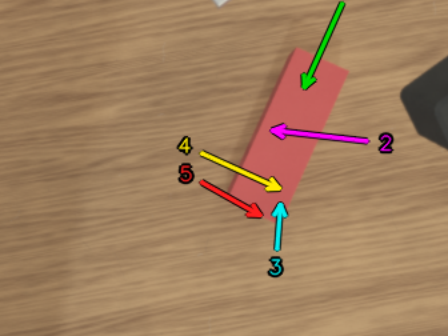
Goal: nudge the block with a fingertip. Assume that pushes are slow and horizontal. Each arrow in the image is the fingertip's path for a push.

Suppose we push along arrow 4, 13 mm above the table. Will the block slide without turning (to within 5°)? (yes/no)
no

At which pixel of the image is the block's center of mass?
(284, 135)
